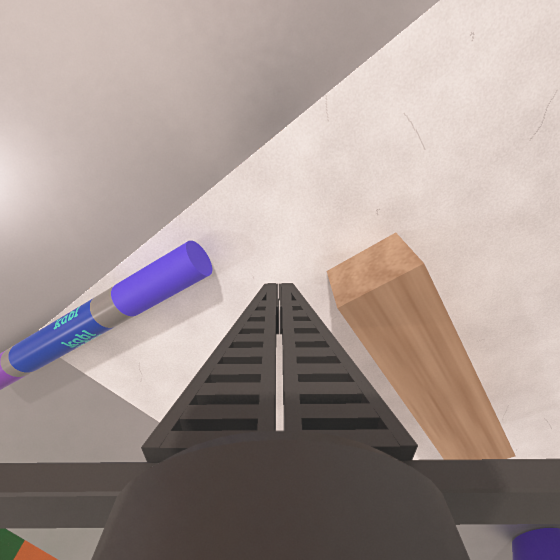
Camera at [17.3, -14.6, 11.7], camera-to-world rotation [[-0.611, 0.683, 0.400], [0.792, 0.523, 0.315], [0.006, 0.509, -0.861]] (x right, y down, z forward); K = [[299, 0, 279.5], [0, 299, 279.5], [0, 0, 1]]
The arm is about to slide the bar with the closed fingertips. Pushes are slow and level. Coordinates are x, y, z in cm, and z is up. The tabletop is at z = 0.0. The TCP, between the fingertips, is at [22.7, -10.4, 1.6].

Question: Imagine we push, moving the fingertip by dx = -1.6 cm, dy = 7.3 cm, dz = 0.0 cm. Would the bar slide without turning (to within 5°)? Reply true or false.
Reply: false

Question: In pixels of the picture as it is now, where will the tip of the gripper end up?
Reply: [423, 353]

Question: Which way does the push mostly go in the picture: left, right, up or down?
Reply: right
